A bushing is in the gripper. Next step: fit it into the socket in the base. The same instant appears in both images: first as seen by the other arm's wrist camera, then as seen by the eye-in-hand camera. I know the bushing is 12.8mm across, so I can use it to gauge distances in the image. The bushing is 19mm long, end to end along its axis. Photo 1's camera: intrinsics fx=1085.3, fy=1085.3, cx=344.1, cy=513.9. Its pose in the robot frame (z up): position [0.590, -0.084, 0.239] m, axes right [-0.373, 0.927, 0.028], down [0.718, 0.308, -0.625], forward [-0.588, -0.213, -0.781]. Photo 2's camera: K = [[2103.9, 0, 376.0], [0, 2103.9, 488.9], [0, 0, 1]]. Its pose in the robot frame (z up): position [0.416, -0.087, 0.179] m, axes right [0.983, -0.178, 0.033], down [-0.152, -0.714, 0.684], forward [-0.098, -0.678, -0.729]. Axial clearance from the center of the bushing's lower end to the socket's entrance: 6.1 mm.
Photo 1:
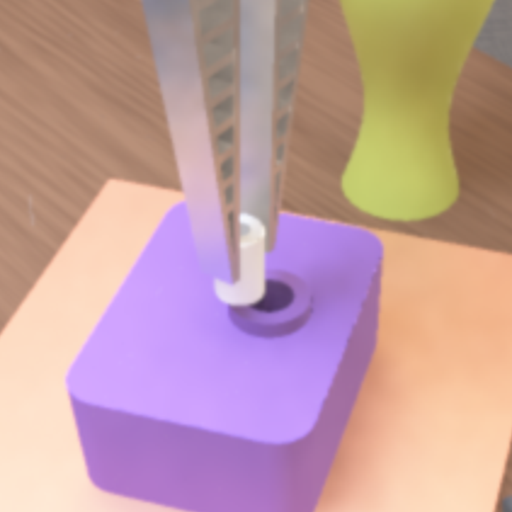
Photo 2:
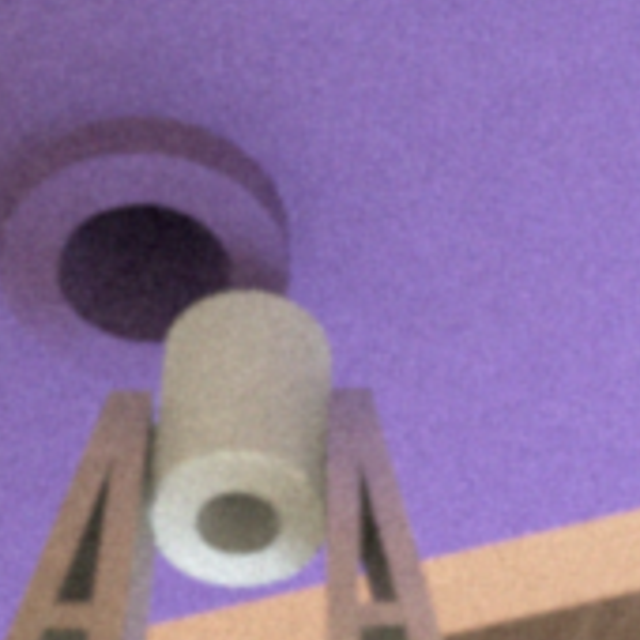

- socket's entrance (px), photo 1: [269, 295]
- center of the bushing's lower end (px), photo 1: [239, 289]
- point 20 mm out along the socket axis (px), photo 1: [267, 234]
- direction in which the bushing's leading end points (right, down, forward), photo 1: [-0.06, 0.63, 0.77]
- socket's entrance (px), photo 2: [145, 274]
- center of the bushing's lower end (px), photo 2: [248, 358]
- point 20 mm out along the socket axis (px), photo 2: [131, 446]
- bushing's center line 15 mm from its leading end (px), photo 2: [240, 487]
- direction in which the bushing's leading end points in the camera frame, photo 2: [-0.01, -0.67, 0.75]
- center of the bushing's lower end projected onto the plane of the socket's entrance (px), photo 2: [249, 309]
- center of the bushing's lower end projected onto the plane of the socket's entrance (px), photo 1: [240, 307]

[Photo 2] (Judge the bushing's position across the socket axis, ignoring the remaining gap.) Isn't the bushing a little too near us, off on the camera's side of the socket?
No

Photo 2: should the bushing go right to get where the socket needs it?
no

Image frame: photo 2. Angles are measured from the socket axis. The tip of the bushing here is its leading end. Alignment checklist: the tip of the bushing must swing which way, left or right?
left

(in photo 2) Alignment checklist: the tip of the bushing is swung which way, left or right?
right

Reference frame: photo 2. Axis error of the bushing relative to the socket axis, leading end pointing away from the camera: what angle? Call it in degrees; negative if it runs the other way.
1
